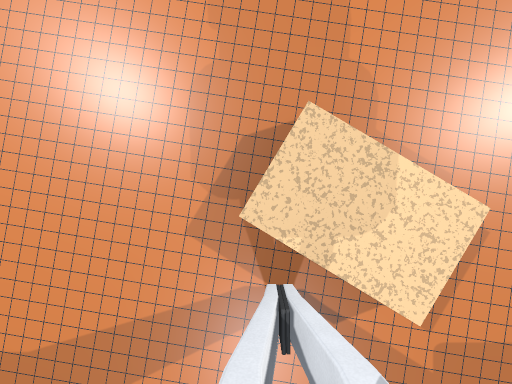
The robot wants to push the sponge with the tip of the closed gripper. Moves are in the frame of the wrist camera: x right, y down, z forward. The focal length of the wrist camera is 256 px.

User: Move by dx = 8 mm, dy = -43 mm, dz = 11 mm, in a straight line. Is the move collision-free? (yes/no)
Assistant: no

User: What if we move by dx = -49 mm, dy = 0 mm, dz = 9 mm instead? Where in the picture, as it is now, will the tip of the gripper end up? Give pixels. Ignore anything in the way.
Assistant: [192, 294]

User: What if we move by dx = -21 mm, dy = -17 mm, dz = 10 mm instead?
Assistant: [241, 264]

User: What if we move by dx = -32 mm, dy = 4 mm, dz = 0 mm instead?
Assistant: [220, 308]
